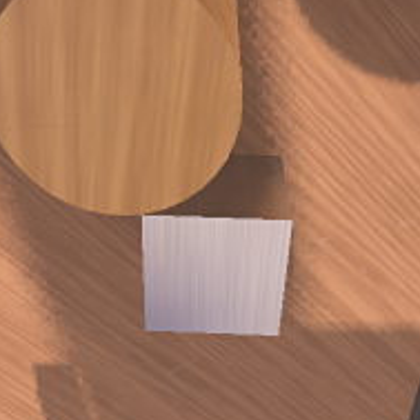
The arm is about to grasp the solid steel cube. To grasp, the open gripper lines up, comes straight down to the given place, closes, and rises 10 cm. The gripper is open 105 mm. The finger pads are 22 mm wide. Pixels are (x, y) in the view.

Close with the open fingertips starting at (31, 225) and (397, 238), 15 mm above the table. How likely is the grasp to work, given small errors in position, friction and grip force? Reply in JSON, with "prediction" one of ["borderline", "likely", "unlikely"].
{"prediction": "likely"}
